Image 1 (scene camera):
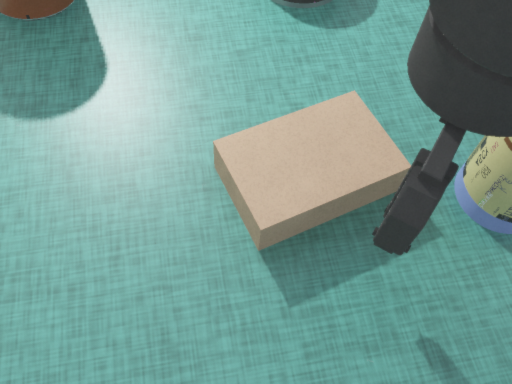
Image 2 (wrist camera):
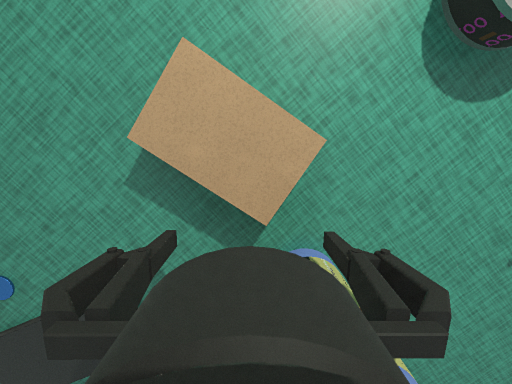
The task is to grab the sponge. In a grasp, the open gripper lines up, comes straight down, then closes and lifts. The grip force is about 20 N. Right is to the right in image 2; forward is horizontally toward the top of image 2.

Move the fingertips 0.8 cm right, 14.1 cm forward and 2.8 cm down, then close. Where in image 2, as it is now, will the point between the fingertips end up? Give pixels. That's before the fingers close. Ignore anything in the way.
(261, 24)

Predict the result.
The fingers miss it, and close on air.

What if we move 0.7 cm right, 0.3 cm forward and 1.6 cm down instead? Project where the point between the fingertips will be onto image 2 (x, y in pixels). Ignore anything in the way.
(260, 226)

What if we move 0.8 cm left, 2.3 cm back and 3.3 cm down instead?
(241, 249)

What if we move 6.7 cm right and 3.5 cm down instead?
(332, 222)
